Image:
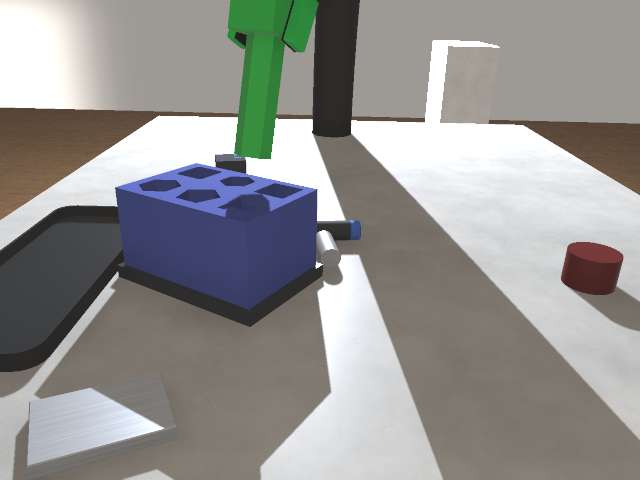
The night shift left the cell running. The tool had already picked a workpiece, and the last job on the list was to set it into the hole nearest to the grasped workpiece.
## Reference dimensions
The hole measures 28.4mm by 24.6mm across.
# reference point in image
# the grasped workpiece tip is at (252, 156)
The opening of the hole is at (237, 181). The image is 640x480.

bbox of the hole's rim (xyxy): [219, 176, 254, 186]
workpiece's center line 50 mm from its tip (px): (260, 88)
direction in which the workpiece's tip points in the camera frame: [-0.14, 0.96, 0.23]
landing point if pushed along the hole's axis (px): (253, 183)
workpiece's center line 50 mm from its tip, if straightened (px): (250, 88)
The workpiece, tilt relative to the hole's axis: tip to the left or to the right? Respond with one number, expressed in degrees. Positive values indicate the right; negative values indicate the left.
-8
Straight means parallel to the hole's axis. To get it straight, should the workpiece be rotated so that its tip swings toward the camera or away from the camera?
Away from the camera
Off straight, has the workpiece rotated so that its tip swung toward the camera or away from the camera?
Toward the camera
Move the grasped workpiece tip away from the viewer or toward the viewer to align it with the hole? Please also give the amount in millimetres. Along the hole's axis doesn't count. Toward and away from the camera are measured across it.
Can't tell exactly from this view: somewhere between 1.0 mm away and 13.0 mm away. A closer look or another angle would help.
